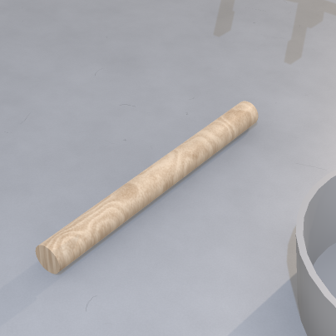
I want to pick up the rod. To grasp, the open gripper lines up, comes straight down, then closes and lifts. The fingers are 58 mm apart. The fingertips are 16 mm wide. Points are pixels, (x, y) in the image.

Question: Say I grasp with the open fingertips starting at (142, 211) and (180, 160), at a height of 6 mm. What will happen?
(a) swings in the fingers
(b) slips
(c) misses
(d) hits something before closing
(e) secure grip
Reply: d
